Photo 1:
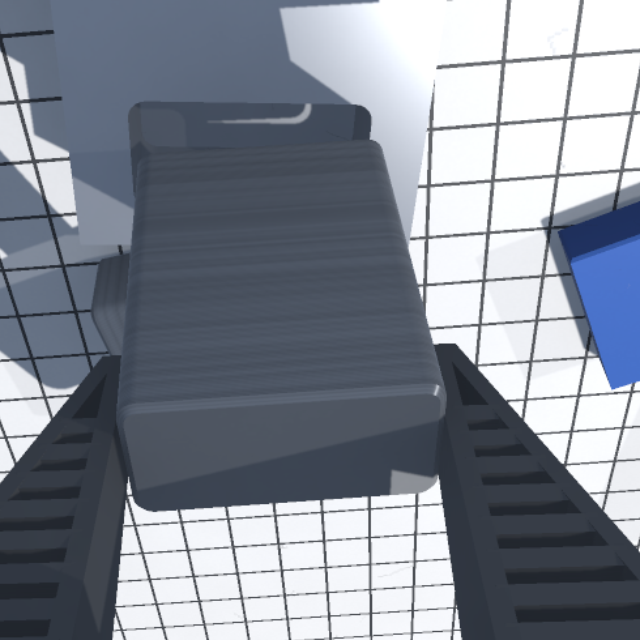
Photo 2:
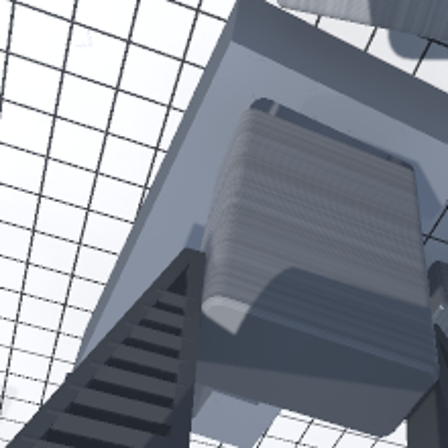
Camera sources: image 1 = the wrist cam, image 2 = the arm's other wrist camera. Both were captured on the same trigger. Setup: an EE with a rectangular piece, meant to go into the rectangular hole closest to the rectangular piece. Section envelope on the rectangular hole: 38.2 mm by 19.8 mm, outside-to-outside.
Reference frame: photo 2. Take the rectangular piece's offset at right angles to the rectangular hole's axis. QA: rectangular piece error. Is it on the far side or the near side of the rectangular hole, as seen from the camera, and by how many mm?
Near side, 3.1 mm
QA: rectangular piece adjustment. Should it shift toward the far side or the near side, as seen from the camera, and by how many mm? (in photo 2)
Far side, 3.1 mm
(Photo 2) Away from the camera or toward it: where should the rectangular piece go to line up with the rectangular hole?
Away from it
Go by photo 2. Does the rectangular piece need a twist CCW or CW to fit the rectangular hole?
It needs a 4.2° twist CW.
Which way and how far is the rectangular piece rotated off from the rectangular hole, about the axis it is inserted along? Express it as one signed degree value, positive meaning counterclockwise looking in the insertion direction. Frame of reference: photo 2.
+4.2°
